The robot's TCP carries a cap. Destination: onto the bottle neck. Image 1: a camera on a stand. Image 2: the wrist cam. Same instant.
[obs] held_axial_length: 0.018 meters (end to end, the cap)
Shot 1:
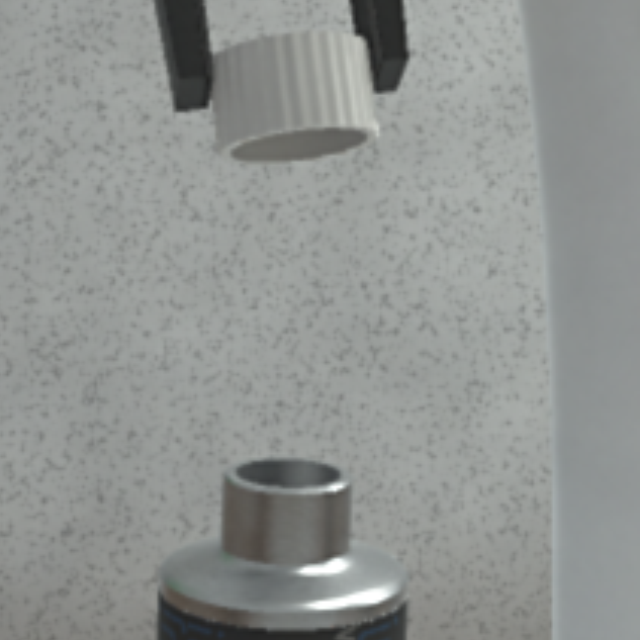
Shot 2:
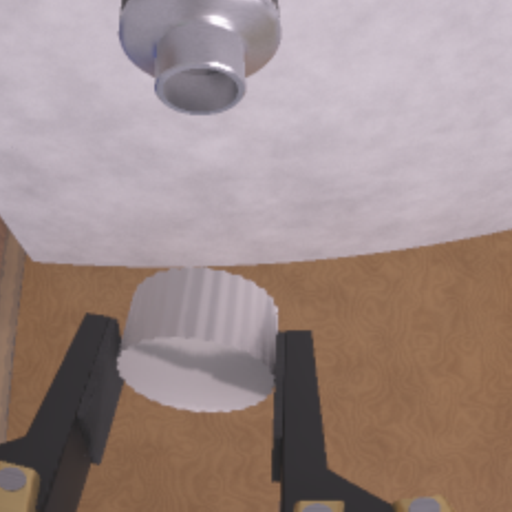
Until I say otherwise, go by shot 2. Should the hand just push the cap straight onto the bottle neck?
No. Swing the cap's rear end 8° right and 20° farther from the camera, pivoting on its leading end. Move the cap 0.002 m farther from the camera. Then push it straight on.
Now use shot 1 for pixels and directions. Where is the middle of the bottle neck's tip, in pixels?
(288,473)
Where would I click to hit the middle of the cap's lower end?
(299,145)
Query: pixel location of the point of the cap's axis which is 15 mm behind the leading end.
(289,69)
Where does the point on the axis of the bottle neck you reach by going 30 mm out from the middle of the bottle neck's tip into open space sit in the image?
(294,317)
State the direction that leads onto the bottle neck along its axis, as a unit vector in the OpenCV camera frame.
[-0.04, 1.00, 0.07]
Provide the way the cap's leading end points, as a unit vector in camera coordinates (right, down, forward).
[0.13, 0.96, -0.25]
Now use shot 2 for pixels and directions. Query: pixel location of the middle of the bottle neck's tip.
(200,91)
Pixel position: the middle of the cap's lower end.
(205,311)
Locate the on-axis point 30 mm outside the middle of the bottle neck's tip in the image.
(202,188)
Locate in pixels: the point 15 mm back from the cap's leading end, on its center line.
(196,366)
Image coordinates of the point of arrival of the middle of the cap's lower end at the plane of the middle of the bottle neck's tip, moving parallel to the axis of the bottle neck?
(199,87)
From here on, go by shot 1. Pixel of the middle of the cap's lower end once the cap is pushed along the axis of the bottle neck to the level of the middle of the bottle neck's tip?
(286,470)
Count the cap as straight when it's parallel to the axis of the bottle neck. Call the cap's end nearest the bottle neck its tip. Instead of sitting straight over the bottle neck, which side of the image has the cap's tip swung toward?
Right
